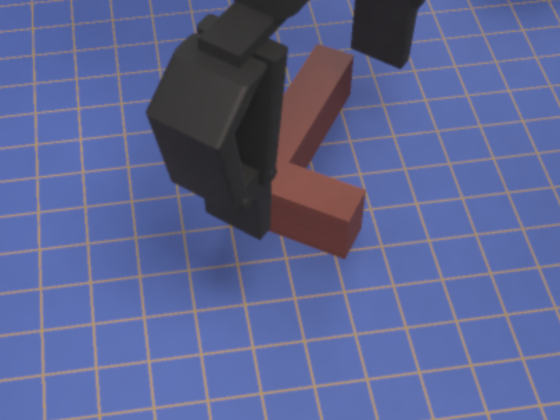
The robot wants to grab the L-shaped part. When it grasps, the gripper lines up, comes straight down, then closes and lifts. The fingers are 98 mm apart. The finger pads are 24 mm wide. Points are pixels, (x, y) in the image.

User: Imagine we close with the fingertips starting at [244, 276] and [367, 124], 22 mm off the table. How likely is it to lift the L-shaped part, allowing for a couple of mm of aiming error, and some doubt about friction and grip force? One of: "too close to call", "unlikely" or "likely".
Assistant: likely
